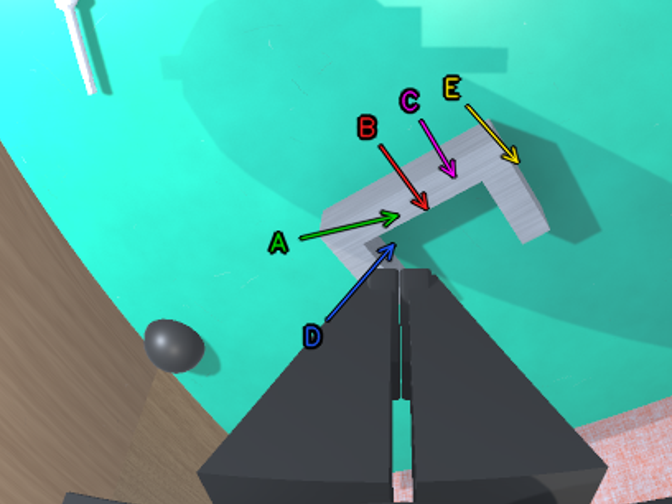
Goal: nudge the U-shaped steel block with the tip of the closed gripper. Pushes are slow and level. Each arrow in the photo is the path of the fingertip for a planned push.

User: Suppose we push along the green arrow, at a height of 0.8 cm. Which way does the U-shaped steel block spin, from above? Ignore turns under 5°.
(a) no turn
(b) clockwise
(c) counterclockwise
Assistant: a

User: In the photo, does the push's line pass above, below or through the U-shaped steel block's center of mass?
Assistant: Through it

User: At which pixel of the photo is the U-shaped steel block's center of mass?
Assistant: (426, 209)

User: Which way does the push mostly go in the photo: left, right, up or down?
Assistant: right

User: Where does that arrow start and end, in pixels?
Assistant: From (301, 238) to (396, 216)
